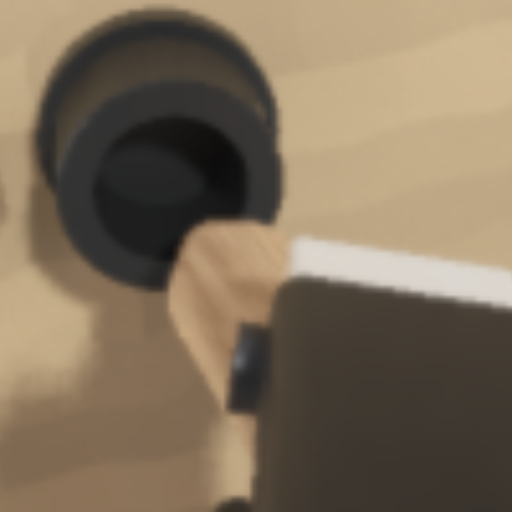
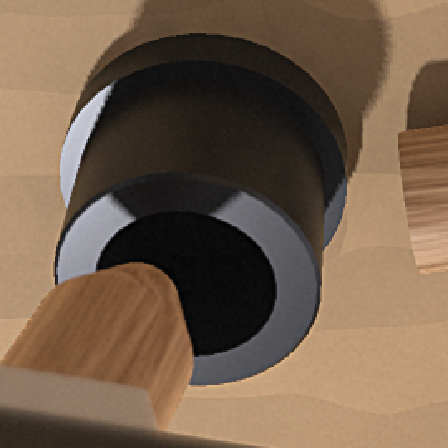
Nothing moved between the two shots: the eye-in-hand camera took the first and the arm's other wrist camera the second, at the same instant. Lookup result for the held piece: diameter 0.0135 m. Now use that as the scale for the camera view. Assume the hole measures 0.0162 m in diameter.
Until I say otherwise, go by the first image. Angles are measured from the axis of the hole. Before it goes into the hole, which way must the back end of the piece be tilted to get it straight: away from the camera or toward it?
The back end must be tilted 5° toward the camera.
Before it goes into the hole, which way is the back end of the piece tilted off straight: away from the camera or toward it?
The back end is tilted 5° away from the camera.
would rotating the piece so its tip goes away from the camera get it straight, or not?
yes
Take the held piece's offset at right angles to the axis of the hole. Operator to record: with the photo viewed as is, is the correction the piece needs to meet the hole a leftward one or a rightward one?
Leftward
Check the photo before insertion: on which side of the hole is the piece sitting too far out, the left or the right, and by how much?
The right, 2 mm
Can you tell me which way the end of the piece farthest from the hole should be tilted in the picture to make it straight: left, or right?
Left
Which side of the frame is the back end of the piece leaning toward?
Right
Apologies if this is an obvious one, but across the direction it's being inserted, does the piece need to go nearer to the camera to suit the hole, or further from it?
nearer
